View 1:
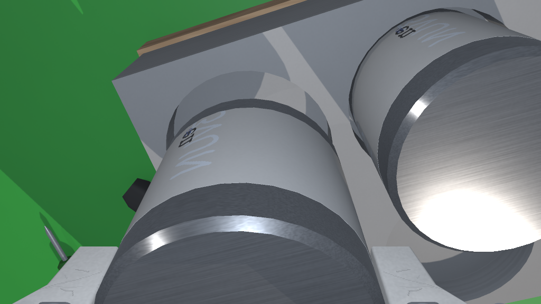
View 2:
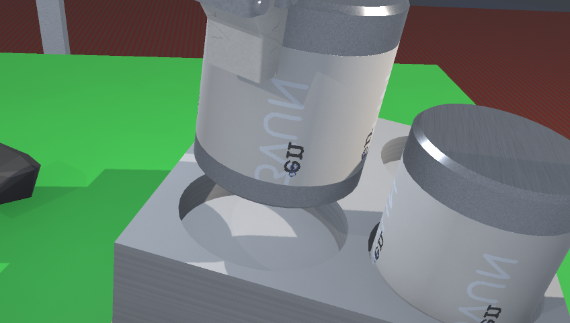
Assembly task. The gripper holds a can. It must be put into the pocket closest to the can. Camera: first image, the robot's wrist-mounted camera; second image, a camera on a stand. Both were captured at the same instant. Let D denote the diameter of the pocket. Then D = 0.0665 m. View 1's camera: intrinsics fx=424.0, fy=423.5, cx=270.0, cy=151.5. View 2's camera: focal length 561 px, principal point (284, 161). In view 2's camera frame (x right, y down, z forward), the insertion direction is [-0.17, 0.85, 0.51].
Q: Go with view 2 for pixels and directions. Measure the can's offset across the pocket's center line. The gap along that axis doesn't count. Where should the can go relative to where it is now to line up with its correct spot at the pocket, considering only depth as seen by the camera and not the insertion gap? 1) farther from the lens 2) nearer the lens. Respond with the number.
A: 2

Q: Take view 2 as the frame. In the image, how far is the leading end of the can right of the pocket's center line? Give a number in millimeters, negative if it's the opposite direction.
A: 1

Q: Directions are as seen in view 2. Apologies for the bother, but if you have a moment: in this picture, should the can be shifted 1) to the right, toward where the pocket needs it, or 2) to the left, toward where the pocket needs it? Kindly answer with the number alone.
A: 2
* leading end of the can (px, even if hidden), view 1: (252, 180)
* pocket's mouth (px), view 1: (249, 152)
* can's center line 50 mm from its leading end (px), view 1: (244, 282)
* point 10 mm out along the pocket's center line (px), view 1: (248, 163)
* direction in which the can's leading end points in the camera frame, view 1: [0.00, -0.44, 0.90]
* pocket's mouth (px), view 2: (265, 212)
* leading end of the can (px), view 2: (277, 161)
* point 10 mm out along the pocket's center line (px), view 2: (269, 191)
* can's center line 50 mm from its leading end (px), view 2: (302, 32)
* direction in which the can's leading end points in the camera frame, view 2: [-0.17, 0.85, 0.51]
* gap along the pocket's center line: 22 mm
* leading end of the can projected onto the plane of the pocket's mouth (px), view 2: (267, 210)
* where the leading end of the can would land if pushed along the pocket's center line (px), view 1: (254, 152)
